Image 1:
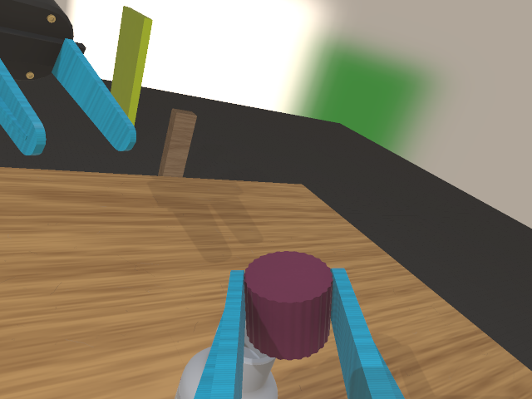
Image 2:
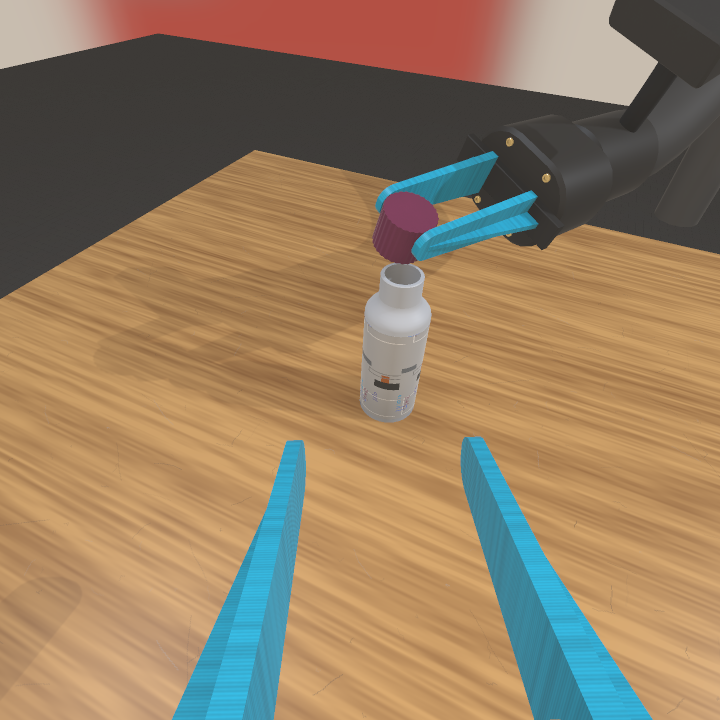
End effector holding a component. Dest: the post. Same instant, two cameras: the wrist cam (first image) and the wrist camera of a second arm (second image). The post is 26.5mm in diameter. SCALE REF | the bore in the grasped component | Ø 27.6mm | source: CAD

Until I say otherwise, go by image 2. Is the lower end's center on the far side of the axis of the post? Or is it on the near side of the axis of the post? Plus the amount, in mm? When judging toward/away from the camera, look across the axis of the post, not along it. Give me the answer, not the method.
Far side, 12.0 mm

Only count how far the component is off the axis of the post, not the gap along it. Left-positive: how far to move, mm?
-4.9 mm

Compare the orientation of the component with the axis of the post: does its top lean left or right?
Right

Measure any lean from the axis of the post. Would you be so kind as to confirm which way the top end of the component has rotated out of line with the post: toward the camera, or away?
Toward

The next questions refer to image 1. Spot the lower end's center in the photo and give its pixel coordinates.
(287, 328)

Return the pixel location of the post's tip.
(248, 337)

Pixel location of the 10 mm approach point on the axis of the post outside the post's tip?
(255, 318)

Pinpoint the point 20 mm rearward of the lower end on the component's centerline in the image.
(288, 285)

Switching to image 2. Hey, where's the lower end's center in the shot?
(398, 243)

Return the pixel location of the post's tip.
(402, 274)

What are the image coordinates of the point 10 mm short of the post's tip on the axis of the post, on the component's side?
(404, 259)

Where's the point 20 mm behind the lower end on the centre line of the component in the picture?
(408, 218)

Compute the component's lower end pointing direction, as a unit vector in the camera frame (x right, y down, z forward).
[-0.22, 0.49, 0.84]

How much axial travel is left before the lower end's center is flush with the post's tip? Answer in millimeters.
12.8 mm

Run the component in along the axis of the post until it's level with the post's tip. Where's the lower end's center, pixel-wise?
(396, 262)

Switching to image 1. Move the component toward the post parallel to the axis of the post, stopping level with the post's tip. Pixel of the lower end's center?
(277, 352)

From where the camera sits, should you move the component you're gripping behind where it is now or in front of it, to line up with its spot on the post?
Behind
